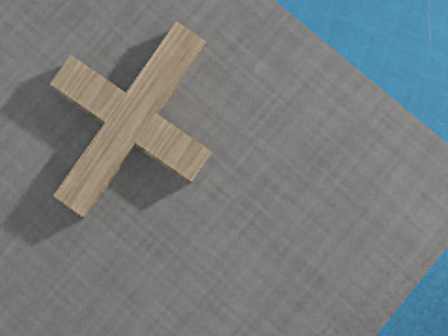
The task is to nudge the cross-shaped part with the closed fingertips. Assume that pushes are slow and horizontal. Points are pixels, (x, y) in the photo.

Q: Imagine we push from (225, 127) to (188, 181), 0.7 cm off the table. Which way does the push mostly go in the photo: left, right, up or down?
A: down

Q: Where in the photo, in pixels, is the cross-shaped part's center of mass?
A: (130, 119)

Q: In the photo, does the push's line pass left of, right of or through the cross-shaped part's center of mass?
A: Right of it

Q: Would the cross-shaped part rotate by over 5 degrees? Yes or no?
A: Yes
